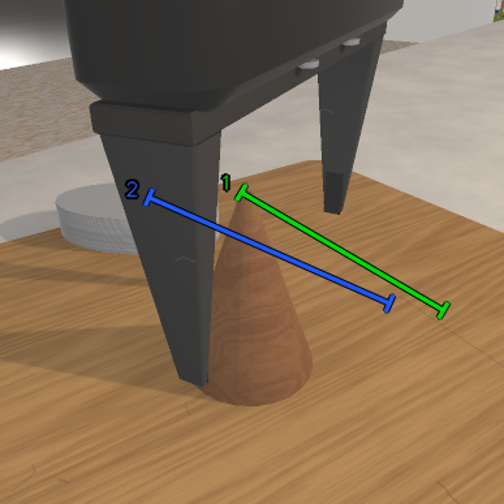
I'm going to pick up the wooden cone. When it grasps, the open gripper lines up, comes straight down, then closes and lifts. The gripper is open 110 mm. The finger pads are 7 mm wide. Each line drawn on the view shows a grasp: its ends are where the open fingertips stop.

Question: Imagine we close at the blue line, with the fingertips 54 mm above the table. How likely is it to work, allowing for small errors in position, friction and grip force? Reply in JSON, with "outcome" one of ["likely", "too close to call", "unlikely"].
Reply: {"outcome": "likely"}
